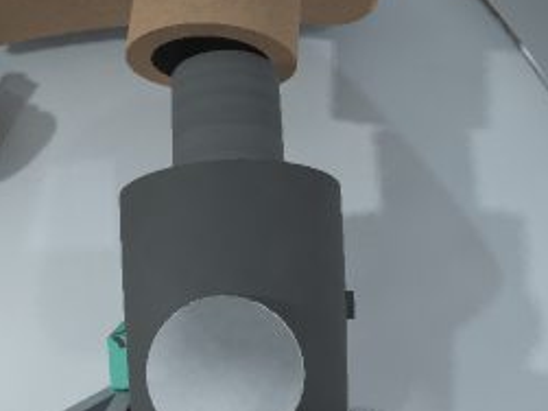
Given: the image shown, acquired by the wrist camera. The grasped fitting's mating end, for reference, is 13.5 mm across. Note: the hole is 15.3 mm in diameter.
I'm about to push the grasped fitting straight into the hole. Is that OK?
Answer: No. Tilt the grasped fitting's back end 6 degrees left and 3 degrees away from the camera, pivoting on its tip. Move the grasped fitting 2 mm left. Then push it straight in.
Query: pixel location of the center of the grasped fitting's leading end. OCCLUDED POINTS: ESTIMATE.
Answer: (224, 74)
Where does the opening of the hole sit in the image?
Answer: (210, 62)
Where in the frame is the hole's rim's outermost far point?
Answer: (209, 84)
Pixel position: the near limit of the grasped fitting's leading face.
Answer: (227, 50)
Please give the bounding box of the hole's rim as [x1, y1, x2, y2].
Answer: [151, 36, 270, 85]
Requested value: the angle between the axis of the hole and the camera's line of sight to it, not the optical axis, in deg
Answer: 64 degrees
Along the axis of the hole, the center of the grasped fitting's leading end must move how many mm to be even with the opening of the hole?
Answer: 2 mm
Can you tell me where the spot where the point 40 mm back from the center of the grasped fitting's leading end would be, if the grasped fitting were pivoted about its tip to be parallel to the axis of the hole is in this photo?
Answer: (202, 377)
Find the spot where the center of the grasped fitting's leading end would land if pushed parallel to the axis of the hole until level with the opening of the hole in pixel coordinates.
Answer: (225, 62)
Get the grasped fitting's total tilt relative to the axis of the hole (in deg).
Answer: 7 degrees
